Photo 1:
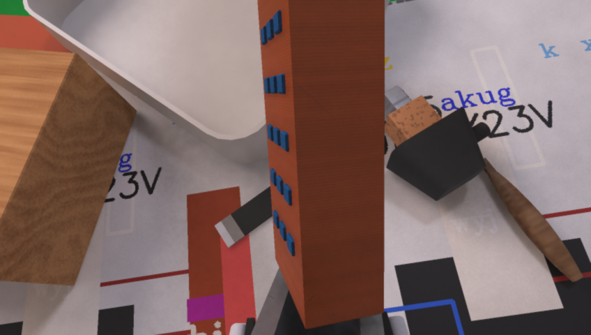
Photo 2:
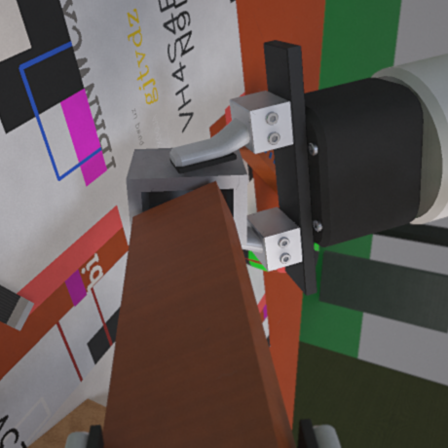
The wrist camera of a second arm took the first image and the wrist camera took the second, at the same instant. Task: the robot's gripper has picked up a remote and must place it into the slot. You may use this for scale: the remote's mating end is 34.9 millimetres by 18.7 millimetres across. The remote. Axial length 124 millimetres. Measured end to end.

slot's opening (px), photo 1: (321, 300)
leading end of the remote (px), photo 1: (321, 284)
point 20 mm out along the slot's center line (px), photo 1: (320, 229)
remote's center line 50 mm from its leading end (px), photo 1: (314, 95)
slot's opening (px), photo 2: (188, 213)
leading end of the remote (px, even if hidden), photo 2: (183, 217)
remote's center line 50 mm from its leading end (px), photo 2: (188, 291)
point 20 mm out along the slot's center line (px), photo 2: (188, 236)
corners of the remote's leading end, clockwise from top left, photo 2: (136, 216), (214, 182), (231, 219), (155, 250)
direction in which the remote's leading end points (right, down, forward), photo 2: [-0.02, -0.44, 0.90]
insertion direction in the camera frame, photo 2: [0.00, -0.42, 0.91]
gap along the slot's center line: 4 mm
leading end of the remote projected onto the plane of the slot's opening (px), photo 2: (183, 213)
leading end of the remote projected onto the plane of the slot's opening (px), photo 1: (322, 297)
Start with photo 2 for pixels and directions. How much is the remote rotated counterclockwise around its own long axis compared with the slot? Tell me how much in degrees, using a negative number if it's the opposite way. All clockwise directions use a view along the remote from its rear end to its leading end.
22.5
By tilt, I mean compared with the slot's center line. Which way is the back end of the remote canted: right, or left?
It's canted right.
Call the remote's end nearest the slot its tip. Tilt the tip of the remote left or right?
Right
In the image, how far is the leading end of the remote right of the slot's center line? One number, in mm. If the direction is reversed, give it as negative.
-2
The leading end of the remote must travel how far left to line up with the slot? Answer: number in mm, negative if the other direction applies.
-2
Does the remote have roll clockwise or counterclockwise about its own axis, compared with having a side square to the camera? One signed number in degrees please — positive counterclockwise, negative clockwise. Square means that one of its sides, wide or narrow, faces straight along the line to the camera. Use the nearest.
21.1
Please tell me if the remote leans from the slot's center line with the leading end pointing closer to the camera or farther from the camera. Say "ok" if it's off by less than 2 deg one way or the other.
ok
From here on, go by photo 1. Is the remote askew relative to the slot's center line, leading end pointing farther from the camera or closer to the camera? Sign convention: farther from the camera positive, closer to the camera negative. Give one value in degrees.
1.4
